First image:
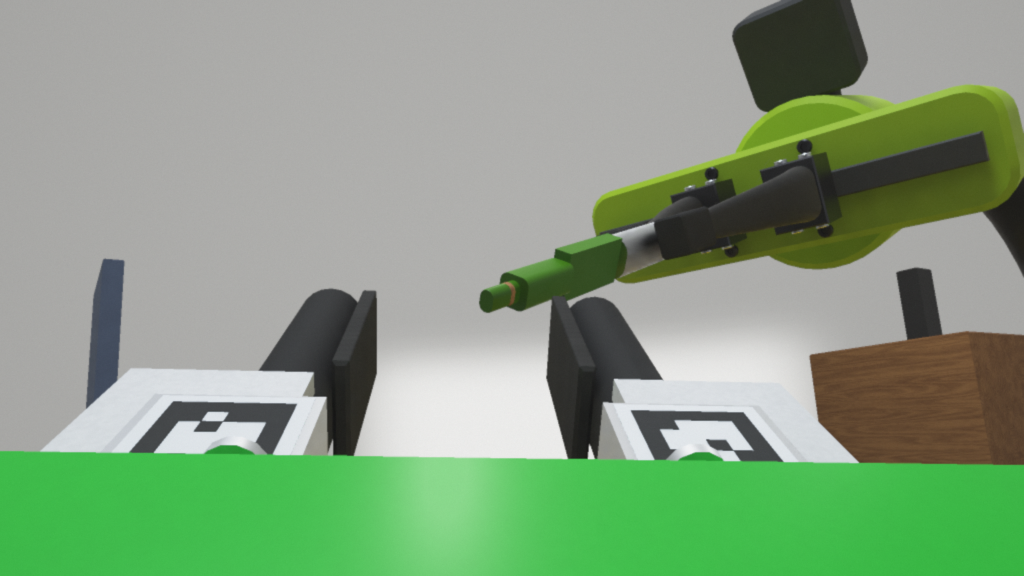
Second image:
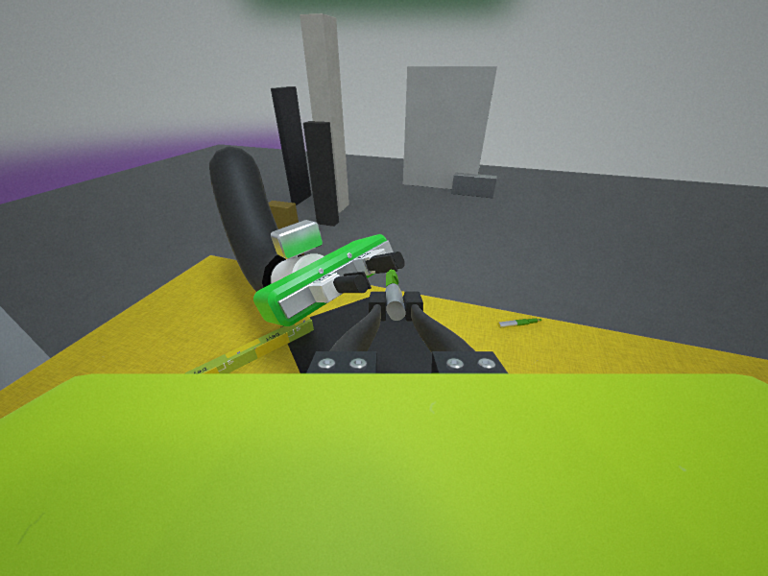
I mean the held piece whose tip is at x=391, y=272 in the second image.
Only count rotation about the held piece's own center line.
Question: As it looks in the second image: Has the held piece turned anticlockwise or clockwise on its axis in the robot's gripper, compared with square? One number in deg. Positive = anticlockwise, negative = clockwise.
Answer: 29

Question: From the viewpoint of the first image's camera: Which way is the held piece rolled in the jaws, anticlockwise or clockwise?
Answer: Clockwise
